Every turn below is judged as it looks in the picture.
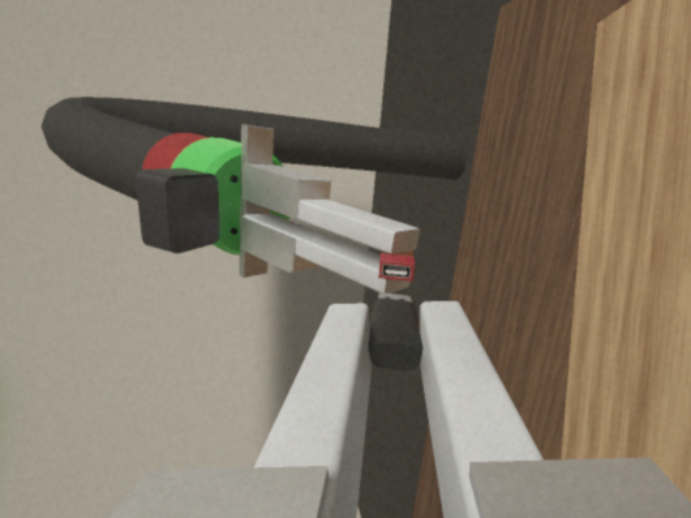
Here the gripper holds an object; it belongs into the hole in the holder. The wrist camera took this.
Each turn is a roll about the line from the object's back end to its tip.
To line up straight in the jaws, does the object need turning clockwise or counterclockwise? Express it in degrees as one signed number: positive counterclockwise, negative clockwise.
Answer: 9
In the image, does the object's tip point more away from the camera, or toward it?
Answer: Away
